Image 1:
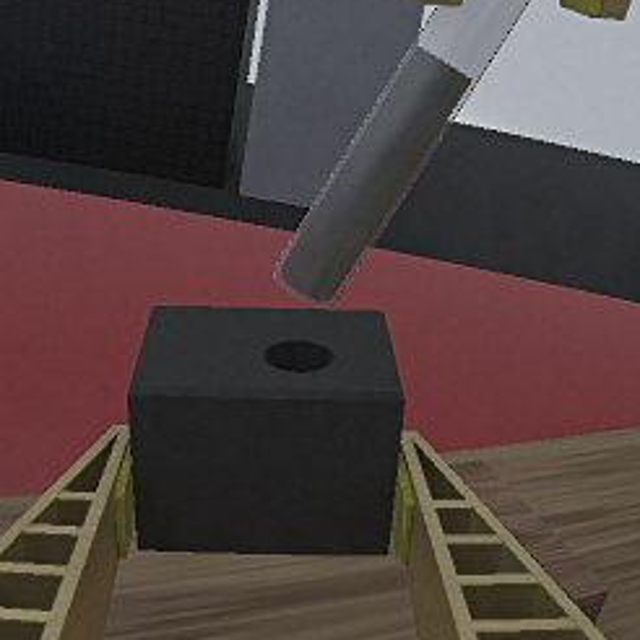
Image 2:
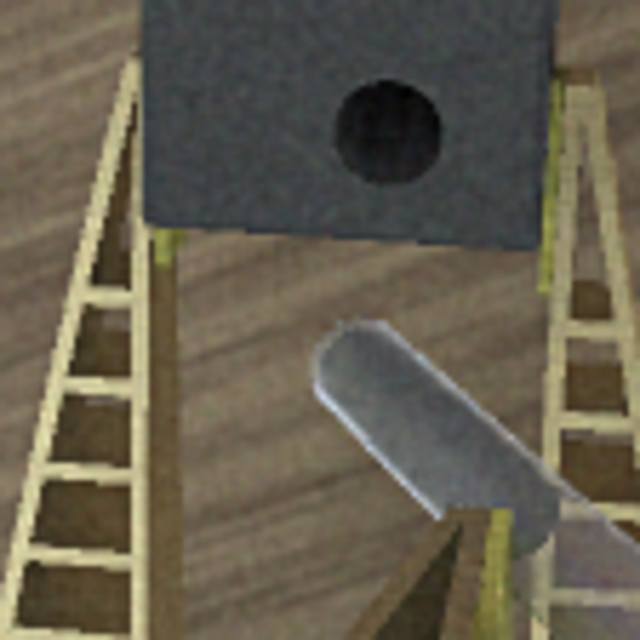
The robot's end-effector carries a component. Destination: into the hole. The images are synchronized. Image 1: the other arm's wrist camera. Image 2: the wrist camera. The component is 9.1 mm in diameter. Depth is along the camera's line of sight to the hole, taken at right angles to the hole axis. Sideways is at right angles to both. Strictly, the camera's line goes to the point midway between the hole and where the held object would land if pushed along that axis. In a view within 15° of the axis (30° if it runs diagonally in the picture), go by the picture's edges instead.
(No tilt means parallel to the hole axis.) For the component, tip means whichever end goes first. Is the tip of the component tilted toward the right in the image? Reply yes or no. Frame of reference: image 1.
no
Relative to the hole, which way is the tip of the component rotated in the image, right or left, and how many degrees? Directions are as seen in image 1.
Left, 28.5 degrees
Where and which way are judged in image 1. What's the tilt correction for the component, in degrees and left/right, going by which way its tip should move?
28.5° right
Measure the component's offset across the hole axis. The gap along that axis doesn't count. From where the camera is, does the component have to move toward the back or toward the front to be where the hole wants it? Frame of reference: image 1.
back
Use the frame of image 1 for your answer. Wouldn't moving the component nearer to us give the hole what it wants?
No
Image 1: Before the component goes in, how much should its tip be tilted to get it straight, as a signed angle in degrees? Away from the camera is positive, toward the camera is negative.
+3.4°
